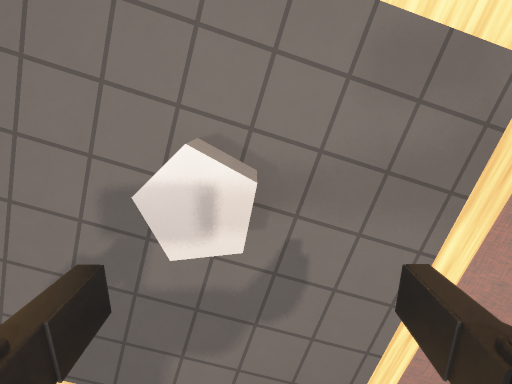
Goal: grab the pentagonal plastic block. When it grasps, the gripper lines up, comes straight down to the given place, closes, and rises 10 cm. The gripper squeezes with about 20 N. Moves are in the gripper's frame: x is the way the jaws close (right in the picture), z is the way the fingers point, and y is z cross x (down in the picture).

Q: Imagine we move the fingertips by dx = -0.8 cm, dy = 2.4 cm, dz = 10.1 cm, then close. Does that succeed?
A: No.

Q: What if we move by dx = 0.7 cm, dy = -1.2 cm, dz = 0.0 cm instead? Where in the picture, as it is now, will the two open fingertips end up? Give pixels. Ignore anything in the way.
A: [121, 259] and [421, 258]

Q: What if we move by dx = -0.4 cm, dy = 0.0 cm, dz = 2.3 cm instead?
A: [124, 257] and [364, 257]

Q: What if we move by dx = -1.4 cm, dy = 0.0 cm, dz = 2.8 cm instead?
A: [107, 252] and [338, 252]
